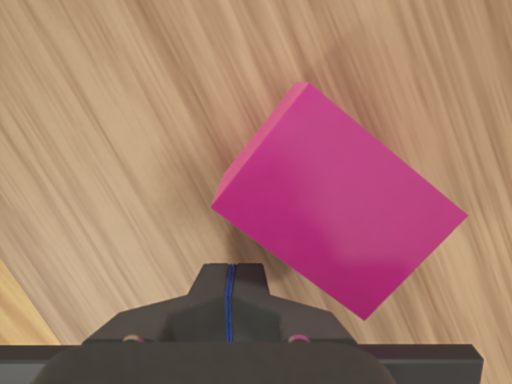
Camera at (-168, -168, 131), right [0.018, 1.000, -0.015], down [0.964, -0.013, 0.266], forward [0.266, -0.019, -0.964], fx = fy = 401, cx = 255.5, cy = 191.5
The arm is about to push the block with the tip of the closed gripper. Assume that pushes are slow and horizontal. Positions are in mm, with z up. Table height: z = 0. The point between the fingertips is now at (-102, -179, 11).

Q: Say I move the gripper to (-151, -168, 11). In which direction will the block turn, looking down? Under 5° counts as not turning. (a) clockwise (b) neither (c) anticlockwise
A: a

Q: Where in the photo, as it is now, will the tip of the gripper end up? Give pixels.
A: (262, 140)

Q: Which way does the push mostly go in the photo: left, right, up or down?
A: up

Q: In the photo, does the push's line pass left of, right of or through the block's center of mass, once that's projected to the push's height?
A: Left of it
